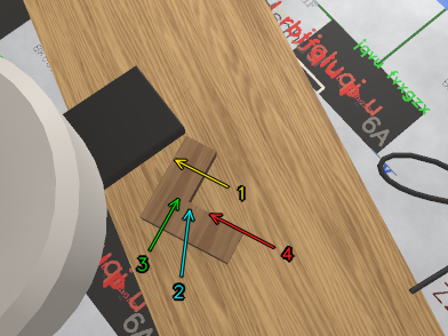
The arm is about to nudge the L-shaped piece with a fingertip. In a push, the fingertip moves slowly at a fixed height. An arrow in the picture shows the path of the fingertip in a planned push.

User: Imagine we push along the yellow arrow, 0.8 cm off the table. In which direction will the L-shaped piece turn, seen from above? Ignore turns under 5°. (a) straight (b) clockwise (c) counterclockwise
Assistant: c
